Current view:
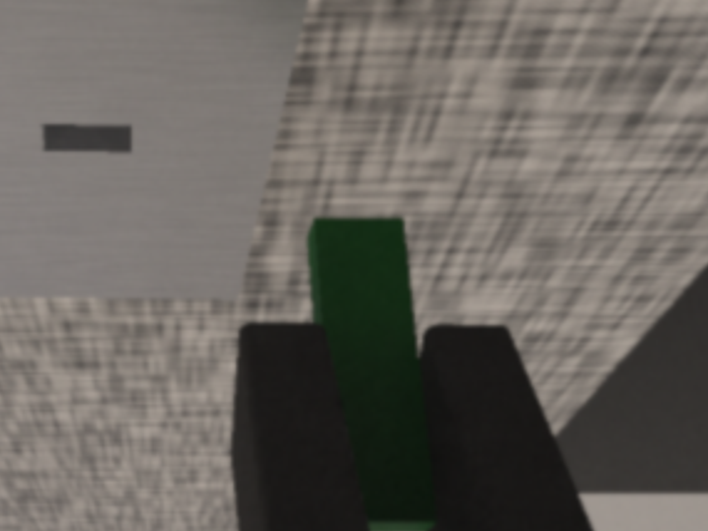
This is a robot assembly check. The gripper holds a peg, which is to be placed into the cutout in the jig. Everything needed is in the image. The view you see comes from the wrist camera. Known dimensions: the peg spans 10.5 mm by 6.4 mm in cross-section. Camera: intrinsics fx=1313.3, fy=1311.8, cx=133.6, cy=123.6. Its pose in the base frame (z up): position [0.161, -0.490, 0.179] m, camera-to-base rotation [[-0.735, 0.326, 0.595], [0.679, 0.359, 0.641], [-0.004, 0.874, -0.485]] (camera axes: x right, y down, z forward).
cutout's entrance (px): [87, 138]
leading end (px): [354, 227]
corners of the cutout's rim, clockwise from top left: [41, 124], [131, 125], [131, 152], [43, 151]
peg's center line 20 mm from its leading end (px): [369, 393]
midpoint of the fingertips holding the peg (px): [366, 393]
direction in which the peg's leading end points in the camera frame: [0.00, -0.88, 0.47]
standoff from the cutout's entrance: 1.35 cm
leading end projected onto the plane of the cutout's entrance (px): [345, 127]
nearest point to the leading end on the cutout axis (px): [84, 237]
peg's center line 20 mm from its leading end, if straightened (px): [368, 392]

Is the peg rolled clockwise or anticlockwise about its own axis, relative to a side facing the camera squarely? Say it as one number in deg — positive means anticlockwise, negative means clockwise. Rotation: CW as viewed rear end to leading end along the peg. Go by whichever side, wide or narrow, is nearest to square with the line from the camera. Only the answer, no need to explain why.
-11

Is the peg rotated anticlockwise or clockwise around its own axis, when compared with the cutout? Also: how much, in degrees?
0°

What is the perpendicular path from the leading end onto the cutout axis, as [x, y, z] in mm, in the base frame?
[25.6, -19.4, 0.0]

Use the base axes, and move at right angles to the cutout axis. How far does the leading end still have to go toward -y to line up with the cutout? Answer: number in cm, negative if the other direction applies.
+1.94

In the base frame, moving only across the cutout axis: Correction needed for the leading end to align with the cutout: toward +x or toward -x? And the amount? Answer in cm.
2.56 cm +x

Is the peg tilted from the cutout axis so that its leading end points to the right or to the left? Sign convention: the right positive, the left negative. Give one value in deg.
0

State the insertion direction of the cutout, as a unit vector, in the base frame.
[0.00, 0.00, -1.00]

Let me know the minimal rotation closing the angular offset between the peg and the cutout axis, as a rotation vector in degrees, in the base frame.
[1, 0, 0]

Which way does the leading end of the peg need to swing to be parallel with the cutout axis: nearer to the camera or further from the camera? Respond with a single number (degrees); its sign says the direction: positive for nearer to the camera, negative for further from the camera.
-1
